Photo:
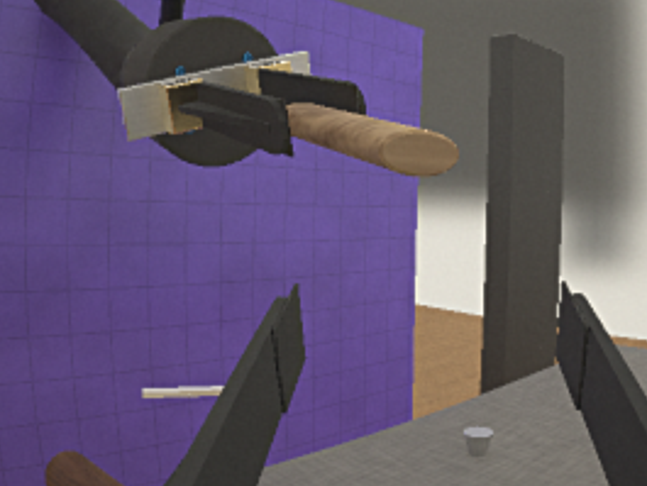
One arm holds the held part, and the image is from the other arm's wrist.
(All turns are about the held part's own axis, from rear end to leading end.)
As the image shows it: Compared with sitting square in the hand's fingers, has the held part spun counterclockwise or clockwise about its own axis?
Clockwise
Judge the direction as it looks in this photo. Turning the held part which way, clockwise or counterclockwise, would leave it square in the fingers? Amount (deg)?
17.9 deg counterclockwise
